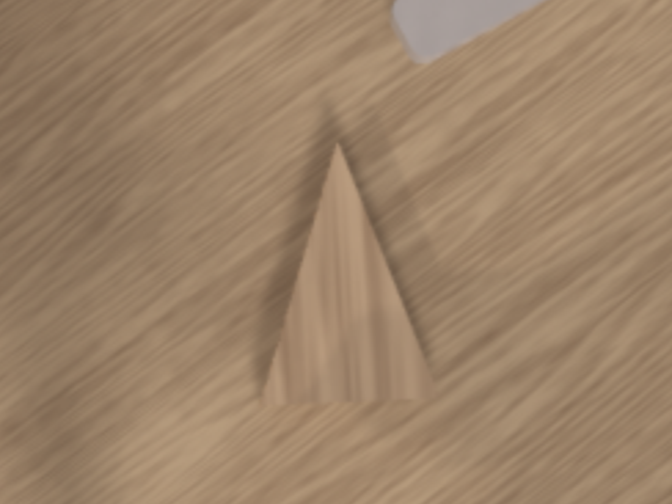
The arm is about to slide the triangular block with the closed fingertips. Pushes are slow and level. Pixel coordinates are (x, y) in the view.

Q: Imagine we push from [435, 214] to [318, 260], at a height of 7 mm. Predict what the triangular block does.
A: It slides, and turns counterclockwise by about 30° (seen from above).
